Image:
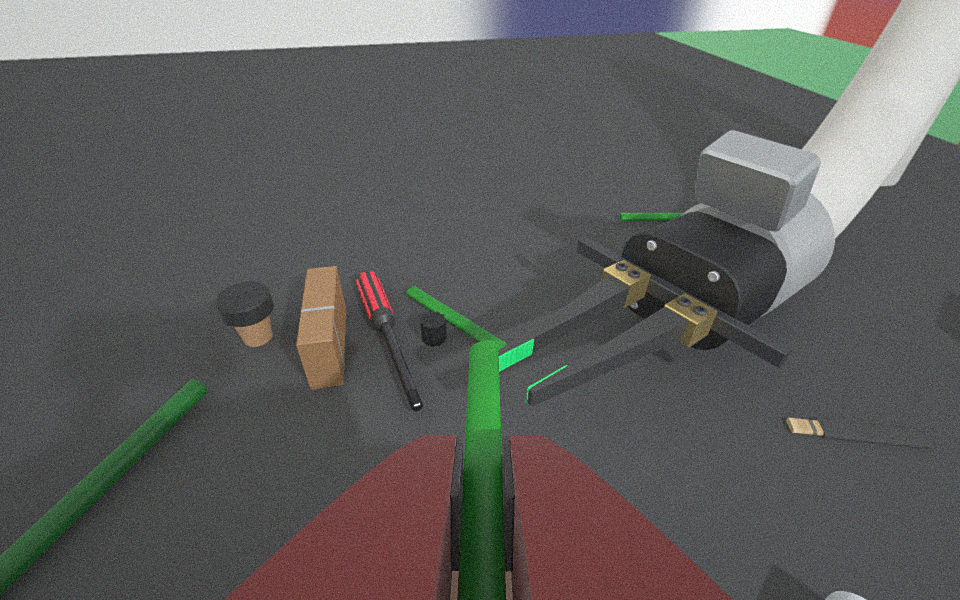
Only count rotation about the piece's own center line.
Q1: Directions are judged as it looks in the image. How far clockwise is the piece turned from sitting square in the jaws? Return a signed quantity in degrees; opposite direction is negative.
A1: -17

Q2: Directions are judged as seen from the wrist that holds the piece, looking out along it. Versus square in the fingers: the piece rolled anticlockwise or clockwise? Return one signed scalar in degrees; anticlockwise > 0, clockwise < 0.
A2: 17

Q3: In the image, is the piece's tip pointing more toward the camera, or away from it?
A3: away

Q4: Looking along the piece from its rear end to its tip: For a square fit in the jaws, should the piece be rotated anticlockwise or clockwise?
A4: clockwise
